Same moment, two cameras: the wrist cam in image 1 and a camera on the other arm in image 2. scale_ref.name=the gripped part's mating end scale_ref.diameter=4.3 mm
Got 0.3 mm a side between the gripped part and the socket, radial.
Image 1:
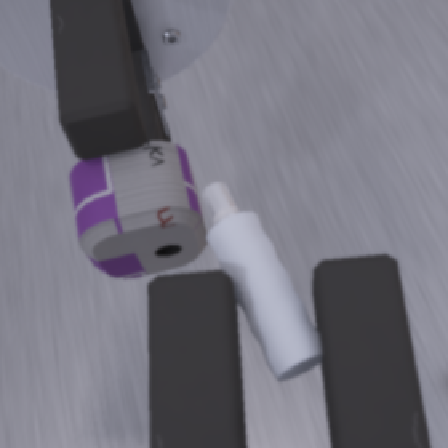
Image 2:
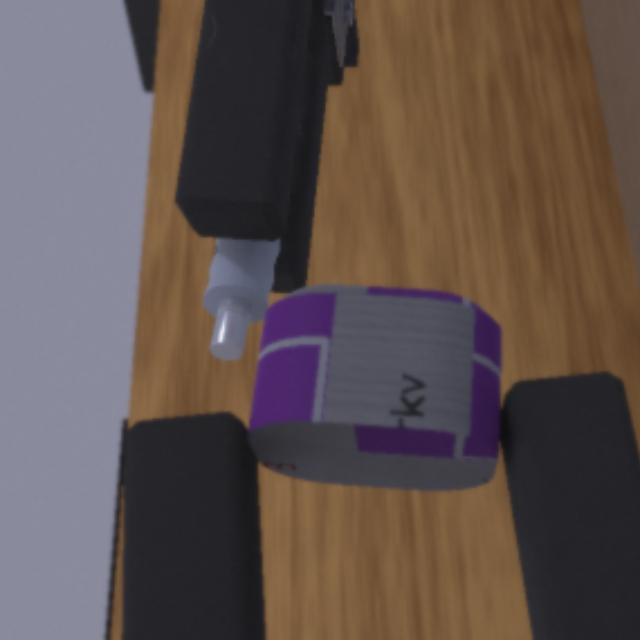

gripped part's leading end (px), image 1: (213, 189)
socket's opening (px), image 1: (168, 250)
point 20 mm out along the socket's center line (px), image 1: (188, 351)
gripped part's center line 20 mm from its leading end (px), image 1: (266, 295)
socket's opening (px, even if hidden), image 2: (397, 337)
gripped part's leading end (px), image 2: (226, 351)
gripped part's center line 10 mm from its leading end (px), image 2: (238, 291)
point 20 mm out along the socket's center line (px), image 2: (409, 192)
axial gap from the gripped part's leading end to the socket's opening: 1.3 mm
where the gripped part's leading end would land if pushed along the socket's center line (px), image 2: (224, 361)
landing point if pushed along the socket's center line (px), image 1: (211, 182)

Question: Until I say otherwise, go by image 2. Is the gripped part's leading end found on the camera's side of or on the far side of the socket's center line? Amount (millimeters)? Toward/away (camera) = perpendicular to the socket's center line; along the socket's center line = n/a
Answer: 14.3 mm to the far side

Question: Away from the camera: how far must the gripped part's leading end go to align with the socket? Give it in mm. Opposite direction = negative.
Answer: -14.3

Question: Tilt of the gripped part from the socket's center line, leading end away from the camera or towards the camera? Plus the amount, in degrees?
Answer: 11 degrees towards
